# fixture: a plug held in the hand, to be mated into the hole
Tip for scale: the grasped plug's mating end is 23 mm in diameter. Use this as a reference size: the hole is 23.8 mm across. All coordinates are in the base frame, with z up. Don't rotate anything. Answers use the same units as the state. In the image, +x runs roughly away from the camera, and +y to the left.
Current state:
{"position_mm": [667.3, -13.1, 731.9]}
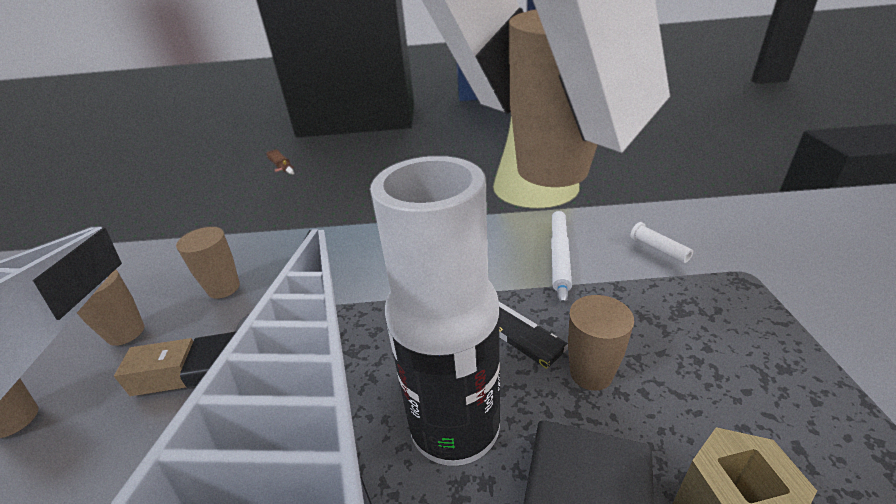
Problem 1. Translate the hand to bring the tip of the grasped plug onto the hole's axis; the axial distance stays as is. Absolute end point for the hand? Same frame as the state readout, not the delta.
[668.9, 19.6, 731.9]
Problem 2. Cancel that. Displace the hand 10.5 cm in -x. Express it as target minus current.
[-105.0, 0.0, 0.0]
